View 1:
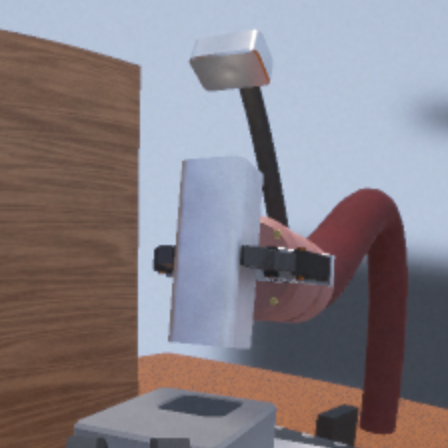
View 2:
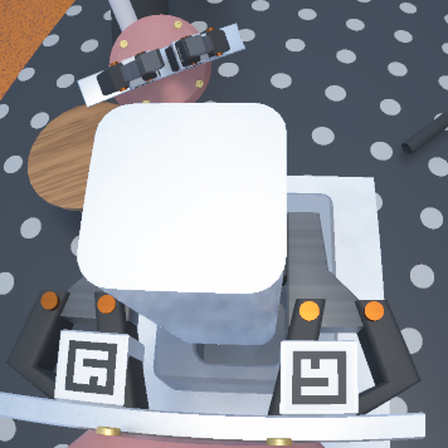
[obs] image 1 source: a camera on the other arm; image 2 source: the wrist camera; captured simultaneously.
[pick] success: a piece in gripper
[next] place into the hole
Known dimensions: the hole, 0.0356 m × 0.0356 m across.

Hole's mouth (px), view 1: [200, 404]
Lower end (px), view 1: [210, 345]
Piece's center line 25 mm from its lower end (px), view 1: [214, 294]
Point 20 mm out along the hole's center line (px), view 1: [201, 365]
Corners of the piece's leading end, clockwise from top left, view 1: [163, 341], [194, 342], [253, 348], [228, 347]
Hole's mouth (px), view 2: [242, 319]
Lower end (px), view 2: [225, 294]
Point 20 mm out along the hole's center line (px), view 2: [239, 304]
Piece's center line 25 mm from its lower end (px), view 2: [218, 278]
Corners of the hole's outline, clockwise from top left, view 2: [200, 276], [287, 278], [287, 365], [194, 362]
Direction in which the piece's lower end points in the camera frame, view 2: [0.02, 0.33, 0.94]
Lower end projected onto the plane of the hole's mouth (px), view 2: [231, 319]
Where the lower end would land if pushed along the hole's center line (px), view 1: [208, 405]

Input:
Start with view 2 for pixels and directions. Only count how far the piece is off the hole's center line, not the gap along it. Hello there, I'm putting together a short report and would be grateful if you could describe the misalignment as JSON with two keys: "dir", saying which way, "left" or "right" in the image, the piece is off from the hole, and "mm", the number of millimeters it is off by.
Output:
{"dir": "left", "mm": 4.0}

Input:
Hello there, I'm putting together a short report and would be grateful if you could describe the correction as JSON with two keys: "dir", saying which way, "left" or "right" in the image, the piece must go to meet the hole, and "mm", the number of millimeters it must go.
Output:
{"dir": "right", "mm": 4.0}

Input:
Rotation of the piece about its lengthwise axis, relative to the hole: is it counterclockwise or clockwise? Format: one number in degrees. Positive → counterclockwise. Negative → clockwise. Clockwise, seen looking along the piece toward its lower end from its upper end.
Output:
0.0

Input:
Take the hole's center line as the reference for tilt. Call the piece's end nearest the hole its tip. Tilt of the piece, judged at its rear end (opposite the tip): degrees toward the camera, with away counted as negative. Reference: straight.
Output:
7.7°

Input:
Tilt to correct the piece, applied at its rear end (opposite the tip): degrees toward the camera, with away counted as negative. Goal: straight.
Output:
-7.7°

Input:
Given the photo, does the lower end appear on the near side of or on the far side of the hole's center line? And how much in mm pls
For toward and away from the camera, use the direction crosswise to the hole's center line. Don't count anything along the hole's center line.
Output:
1.0 mm to the far side

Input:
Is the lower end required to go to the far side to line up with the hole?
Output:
No

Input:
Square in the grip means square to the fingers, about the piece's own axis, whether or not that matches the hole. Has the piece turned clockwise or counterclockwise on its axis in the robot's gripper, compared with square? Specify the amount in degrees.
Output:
0.0°

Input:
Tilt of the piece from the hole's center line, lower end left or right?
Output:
Right

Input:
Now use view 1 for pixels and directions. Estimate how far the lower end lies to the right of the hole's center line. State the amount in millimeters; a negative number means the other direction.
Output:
3.8
